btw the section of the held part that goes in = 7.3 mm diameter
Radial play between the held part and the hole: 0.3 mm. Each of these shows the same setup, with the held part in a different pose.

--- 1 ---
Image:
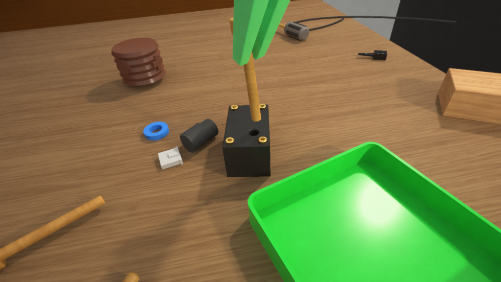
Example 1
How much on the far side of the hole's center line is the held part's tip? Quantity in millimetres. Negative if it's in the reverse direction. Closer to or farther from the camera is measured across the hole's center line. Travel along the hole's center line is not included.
+2.1
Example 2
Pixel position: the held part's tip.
(256, 119)

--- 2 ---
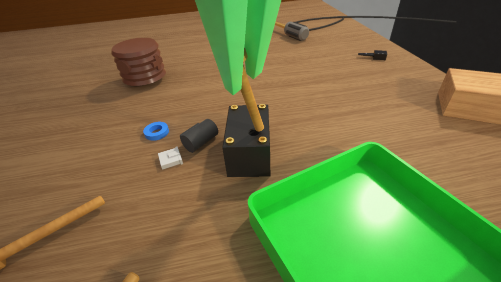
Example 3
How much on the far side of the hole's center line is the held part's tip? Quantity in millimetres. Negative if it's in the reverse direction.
+1.2
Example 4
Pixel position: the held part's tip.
(259, 128)

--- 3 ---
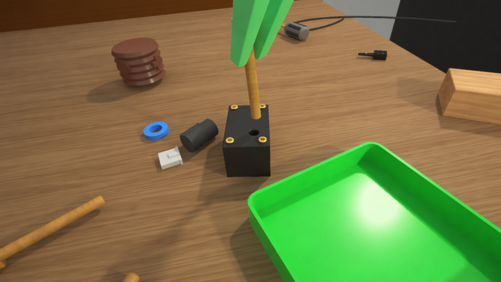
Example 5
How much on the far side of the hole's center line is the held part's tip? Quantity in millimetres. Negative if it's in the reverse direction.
+2.7
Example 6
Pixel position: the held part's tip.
(256, 117)

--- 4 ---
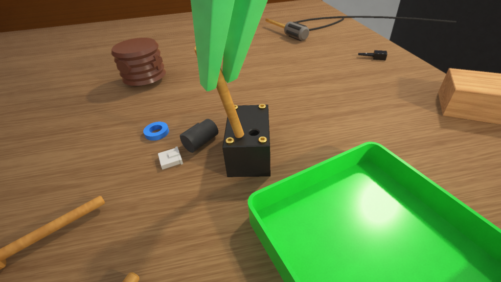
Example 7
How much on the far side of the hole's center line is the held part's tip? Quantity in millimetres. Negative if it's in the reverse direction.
-4.0
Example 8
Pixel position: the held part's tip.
(239, 135)

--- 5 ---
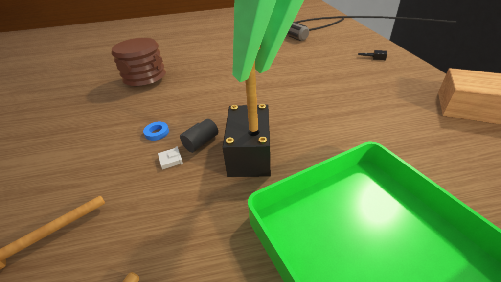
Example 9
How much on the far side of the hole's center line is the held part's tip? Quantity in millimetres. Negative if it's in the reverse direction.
0.0
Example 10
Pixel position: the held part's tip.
(253, 129)

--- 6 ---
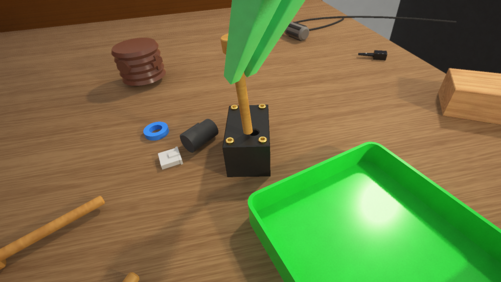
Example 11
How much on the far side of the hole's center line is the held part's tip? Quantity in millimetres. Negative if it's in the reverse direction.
-3.0
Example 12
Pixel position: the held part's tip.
(248, 132)

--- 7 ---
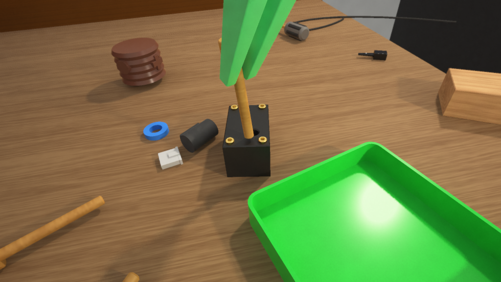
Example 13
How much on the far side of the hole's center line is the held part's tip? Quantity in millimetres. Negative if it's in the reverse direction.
-8.5
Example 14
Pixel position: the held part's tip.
(249, 136)
